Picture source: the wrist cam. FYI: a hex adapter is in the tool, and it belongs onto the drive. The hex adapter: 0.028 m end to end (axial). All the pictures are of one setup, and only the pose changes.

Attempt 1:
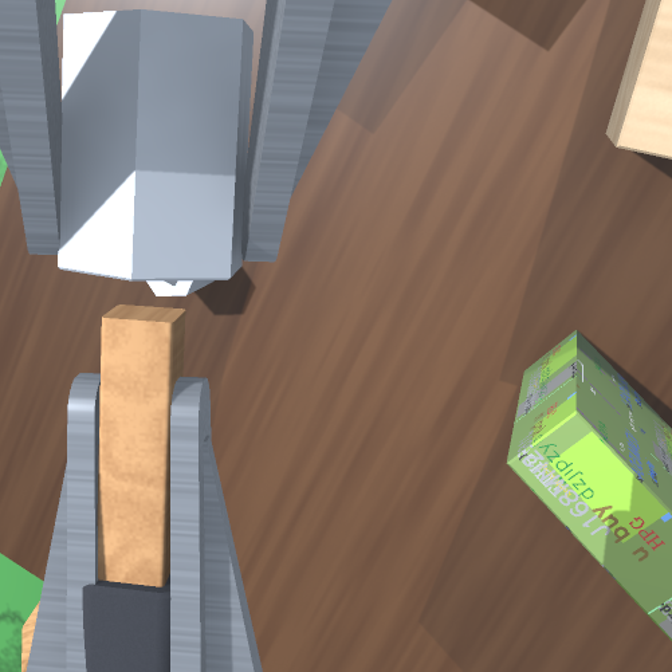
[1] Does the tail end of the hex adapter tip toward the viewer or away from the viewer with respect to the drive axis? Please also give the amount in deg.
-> away, 1.5°

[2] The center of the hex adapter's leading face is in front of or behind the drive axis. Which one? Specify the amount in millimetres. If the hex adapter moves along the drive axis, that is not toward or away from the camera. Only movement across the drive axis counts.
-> in front, 12.3 mm

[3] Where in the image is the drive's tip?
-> [144, 313]

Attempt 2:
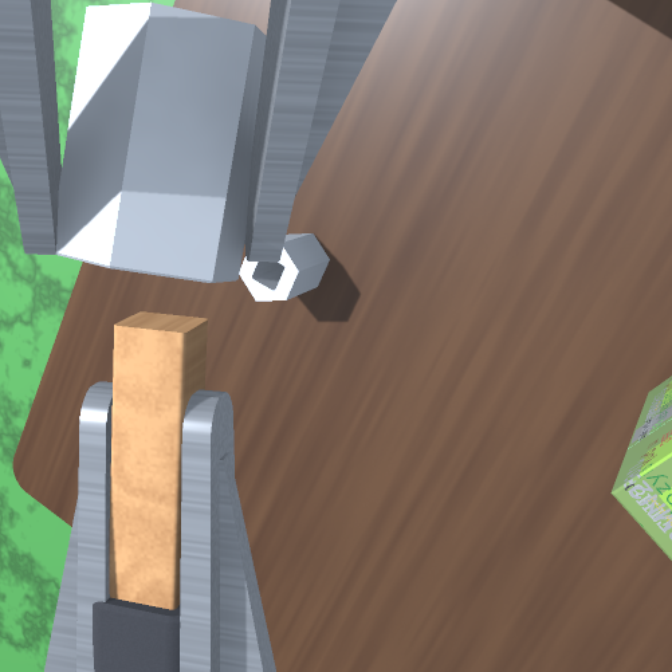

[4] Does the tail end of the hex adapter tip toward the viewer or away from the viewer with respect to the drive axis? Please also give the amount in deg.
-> away, 5.3°

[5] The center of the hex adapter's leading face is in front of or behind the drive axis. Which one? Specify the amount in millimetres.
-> in front, 6.3 mm

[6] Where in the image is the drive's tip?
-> [162, 321]

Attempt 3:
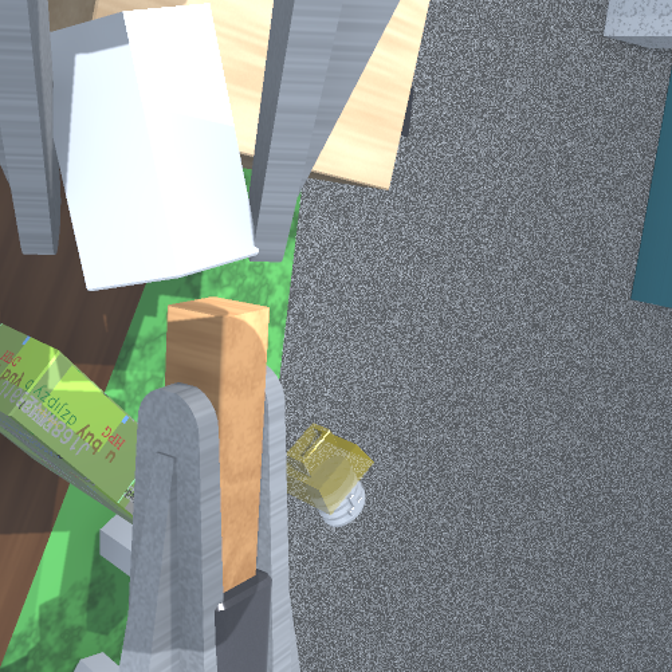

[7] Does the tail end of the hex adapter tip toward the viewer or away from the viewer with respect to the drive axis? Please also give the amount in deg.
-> away, 2.4°

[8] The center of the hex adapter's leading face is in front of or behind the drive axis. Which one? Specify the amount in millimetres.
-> in front, 5.7 mm

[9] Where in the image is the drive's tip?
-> [218, 306]

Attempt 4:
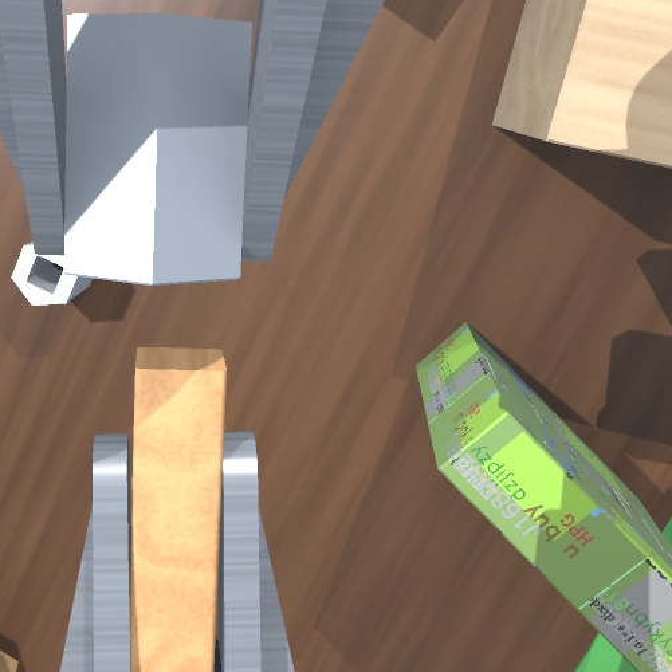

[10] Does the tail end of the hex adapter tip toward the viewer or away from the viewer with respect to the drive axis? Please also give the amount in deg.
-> 0.0°

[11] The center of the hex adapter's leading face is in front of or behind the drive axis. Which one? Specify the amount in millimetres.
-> behind, 12.4 mm

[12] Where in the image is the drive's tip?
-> [180, 358]

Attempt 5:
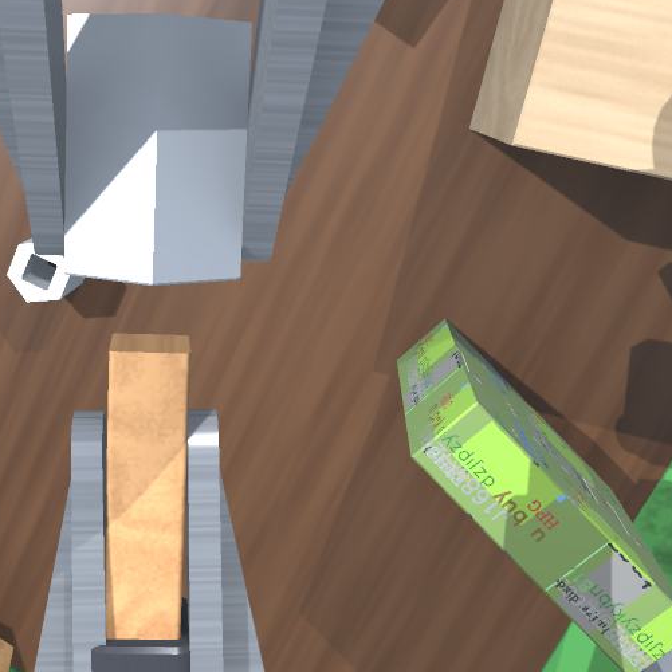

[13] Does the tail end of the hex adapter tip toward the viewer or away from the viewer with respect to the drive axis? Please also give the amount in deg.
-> 0.0°

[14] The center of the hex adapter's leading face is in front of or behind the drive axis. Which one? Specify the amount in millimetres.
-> 0.0 mm

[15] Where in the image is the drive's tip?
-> [150, 343]

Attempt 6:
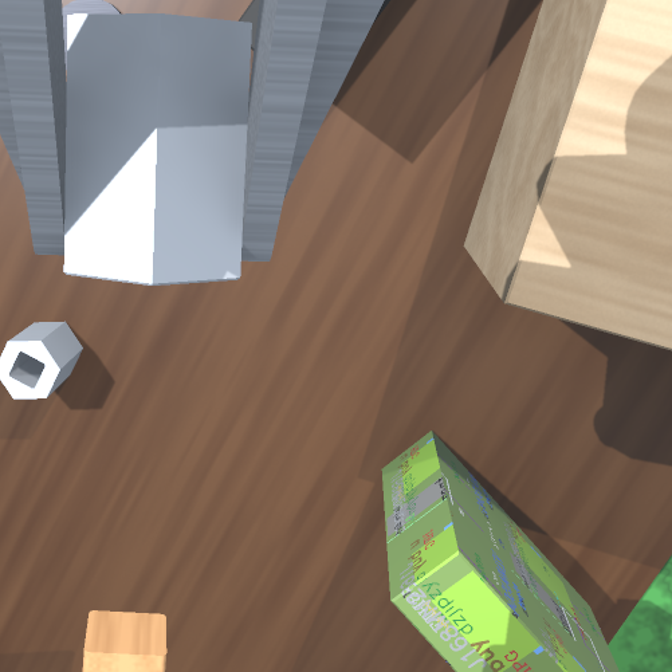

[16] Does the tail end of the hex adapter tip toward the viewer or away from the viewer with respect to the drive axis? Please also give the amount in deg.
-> 0.0°

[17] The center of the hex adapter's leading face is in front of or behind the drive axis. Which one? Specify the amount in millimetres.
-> behind, 7.0 mm

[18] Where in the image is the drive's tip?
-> [126, 632]

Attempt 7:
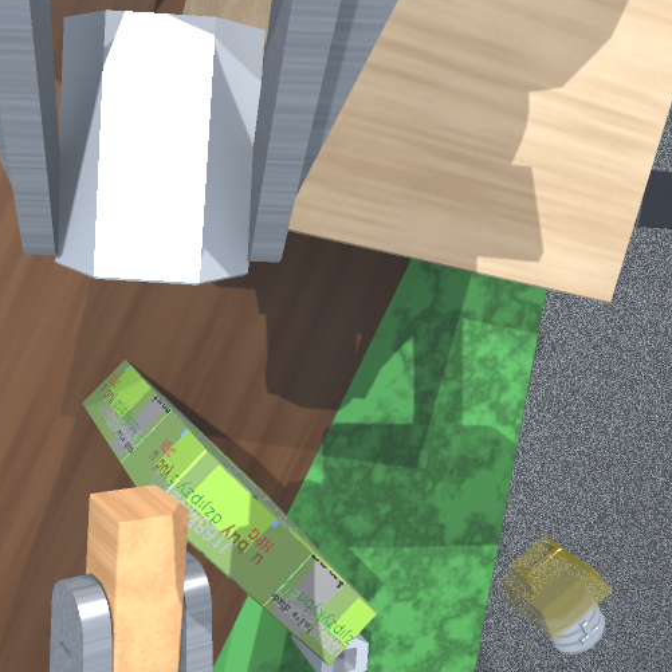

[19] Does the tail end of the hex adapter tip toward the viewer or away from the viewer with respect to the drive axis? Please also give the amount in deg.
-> 0.0°

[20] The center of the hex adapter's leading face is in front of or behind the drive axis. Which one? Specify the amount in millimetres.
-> behind, 0.1 mm

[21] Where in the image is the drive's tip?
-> [138, 502]

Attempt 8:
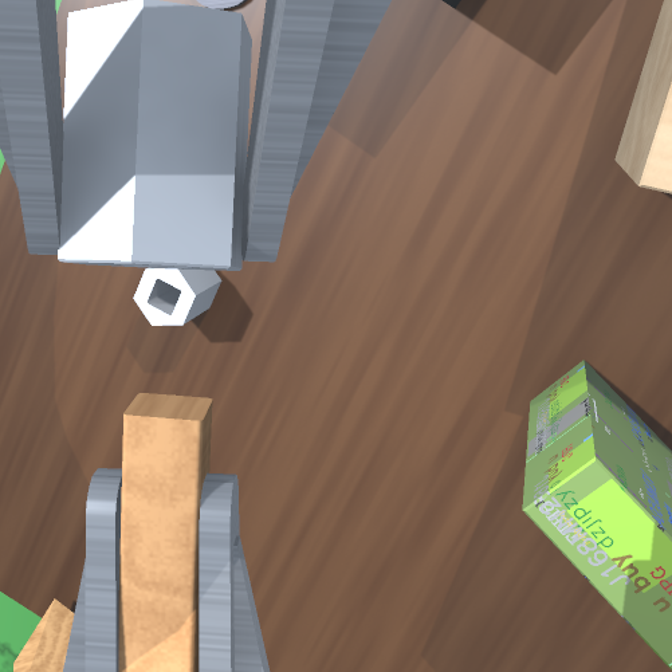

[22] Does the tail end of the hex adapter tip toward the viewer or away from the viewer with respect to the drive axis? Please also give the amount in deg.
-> away, 10.0°

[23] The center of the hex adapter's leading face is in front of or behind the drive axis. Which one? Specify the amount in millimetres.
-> behind, 0.1 mm

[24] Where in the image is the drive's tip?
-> [169, 406]
